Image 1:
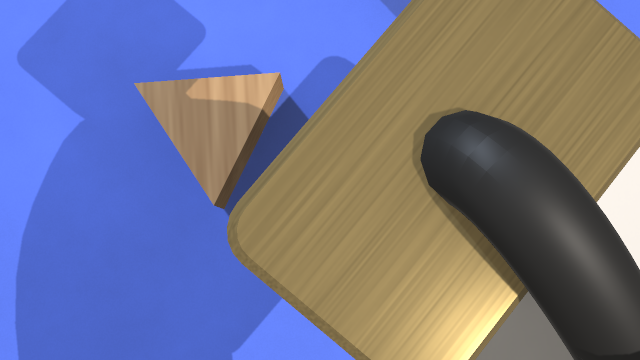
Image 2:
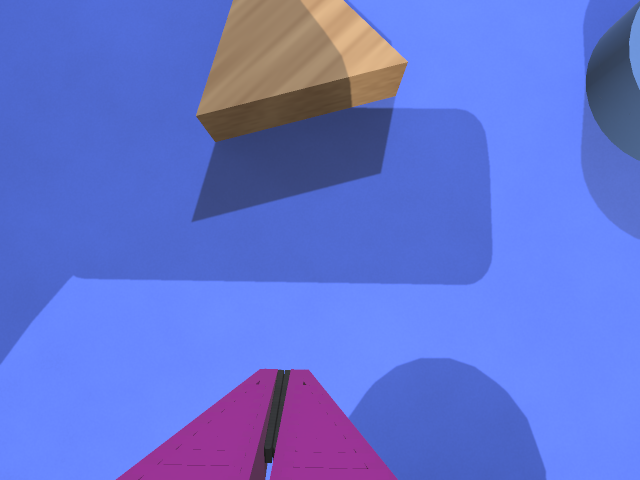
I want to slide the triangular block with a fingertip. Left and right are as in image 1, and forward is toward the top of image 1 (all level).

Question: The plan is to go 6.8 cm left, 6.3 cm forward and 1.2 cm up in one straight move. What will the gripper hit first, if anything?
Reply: Nothing
